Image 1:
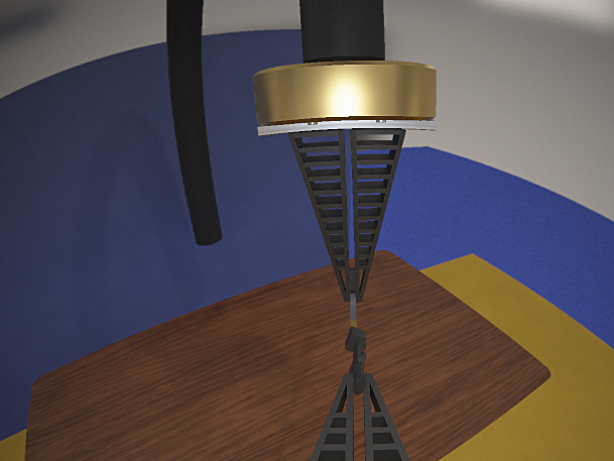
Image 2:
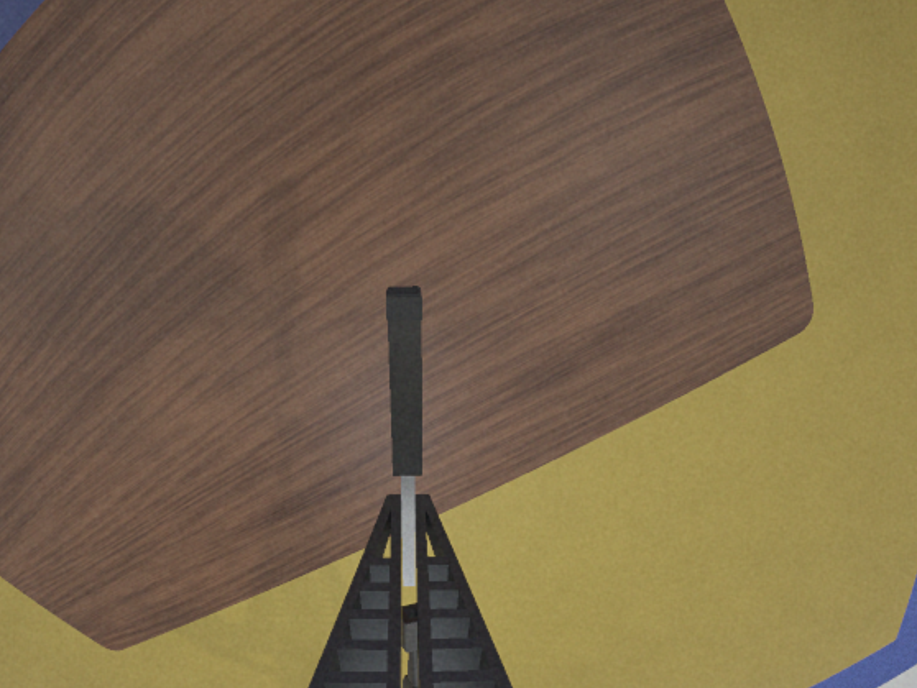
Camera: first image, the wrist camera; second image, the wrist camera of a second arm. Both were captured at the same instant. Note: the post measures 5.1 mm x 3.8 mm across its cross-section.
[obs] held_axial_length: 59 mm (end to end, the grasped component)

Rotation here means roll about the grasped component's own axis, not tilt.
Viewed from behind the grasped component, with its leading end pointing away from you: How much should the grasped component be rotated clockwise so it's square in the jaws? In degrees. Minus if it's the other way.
-21
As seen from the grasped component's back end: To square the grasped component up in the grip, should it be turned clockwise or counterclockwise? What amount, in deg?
Counterclockwise, 21 deg
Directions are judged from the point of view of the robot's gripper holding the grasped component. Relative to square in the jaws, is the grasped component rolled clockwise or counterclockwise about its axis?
Clockwise
